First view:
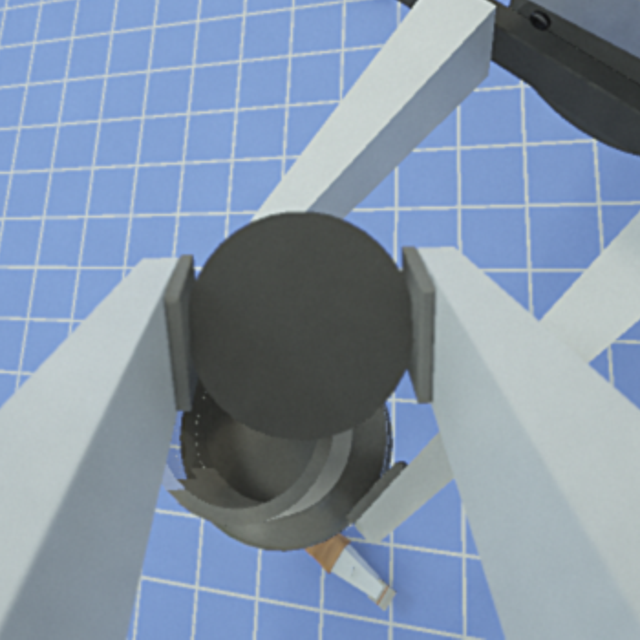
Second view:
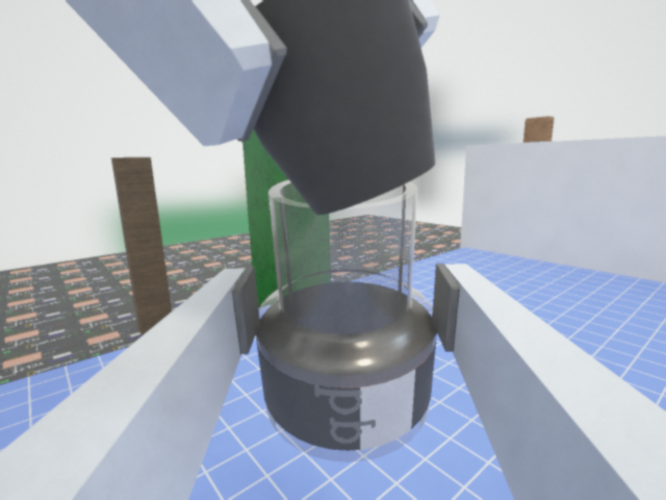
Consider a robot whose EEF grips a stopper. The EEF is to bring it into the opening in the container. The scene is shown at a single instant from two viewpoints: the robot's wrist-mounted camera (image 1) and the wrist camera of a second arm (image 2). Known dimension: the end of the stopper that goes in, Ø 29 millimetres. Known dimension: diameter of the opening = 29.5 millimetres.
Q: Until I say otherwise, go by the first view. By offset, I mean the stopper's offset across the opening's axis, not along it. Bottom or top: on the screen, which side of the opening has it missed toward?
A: top

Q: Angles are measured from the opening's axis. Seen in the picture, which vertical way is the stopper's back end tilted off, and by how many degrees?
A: Down, 21°

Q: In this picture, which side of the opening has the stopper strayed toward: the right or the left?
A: It has strayed toward the right.

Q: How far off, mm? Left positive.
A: -12.4 mm

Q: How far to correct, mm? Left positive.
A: 12.4 mm

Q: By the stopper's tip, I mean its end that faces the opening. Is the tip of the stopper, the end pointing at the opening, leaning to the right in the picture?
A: No

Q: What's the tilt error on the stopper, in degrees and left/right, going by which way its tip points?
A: 9° left

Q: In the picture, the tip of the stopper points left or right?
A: left
